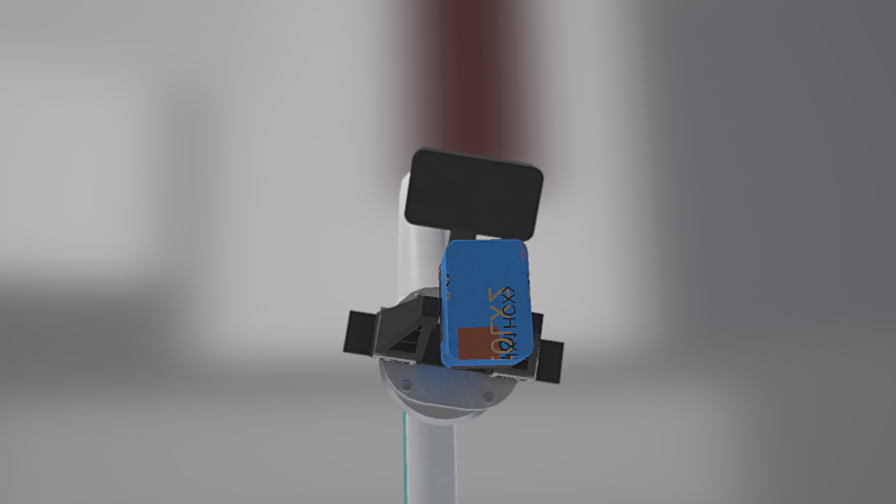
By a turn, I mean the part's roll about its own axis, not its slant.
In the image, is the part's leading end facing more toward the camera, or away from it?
Toward
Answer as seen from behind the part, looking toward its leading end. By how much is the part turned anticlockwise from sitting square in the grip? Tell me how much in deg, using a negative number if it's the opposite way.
-10
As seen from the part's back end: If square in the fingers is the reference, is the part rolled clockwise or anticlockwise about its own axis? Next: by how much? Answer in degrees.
Clockwise, 10°
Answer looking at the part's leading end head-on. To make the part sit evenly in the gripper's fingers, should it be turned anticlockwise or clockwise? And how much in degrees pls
Clockwise, 10°
